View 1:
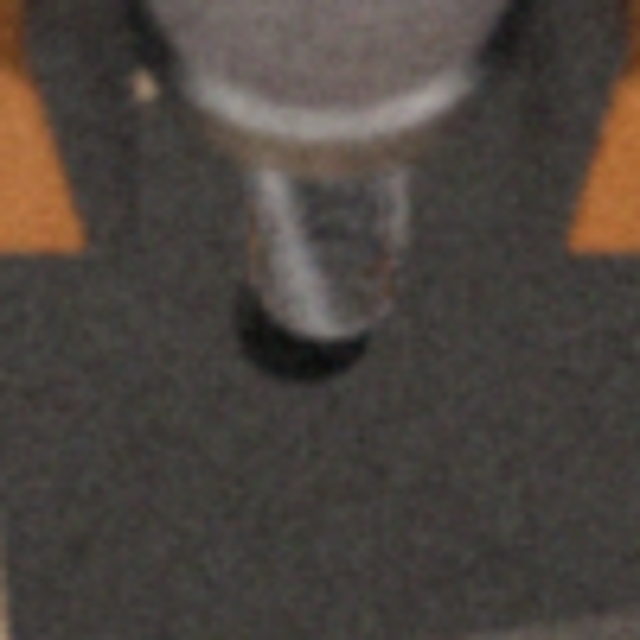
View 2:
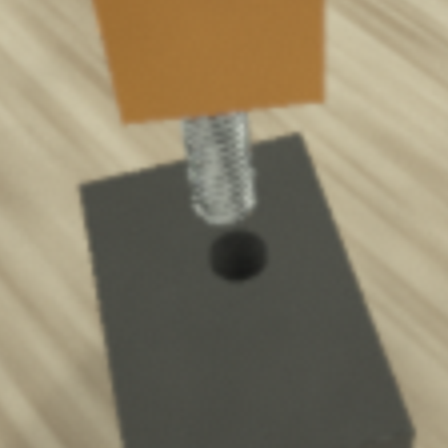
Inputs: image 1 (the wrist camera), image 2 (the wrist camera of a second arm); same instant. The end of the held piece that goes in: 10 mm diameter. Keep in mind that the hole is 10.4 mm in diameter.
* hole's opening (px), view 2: (238, 255)
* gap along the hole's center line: 17.7 mm
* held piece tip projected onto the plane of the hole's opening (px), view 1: (327, 327)
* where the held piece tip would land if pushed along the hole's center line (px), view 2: (233, 264)
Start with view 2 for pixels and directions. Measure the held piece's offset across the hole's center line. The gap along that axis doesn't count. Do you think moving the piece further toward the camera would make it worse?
Yes
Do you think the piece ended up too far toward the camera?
Yes
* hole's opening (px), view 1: (304, 313)
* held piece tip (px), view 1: (327, 266)
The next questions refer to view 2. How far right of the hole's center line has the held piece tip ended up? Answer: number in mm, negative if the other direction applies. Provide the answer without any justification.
-1.1
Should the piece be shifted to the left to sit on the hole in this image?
No
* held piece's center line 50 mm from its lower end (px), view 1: (326, 16)
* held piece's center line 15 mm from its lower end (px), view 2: (216, 137)
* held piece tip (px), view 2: (224, 200)
